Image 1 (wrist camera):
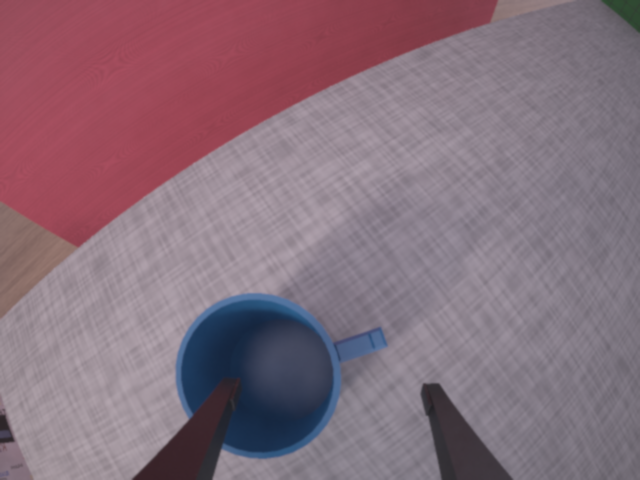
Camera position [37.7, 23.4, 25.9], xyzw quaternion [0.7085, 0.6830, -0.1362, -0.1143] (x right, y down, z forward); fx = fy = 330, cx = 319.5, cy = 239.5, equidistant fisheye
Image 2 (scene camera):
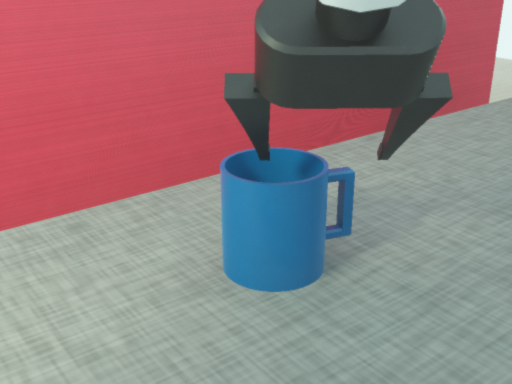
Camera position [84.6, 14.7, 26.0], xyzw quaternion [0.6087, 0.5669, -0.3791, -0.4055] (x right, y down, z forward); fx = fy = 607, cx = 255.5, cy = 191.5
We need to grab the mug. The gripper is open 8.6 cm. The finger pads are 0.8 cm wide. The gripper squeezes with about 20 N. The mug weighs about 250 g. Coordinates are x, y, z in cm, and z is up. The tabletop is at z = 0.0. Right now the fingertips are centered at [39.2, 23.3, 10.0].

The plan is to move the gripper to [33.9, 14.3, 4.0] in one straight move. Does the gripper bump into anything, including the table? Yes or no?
Yes

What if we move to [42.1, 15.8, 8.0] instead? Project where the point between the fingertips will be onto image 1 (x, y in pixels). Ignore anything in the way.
[198, 431]

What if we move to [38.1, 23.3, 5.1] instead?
[331, 364]
